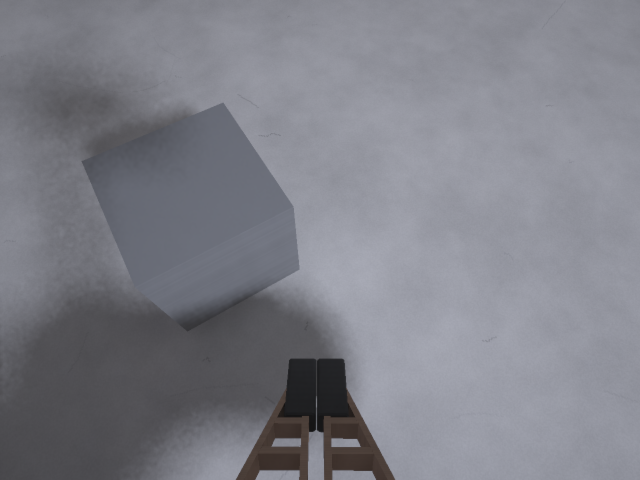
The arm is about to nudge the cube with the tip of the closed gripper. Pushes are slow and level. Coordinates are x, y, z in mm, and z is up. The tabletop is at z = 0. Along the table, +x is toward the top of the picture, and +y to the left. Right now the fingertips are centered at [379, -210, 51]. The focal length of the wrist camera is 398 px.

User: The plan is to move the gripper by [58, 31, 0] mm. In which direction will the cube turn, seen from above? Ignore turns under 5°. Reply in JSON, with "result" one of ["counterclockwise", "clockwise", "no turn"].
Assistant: {"result": "counterclockwise"}

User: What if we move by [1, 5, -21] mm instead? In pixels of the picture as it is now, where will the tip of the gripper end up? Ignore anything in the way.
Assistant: [305, 371]

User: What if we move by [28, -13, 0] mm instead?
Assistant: [349, 293]

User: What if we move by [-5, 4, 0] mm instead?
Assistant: [305, 382]

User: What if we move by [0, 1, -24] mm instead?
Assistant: [314, 376]

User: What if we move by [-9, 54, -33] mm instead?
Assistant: [190, 400]

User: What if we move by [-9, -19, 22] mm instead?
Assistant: [378, 385]

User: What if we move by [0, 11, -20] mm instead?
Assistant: [290, 374]

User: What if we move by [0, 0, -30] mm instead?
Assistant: [316, 378]
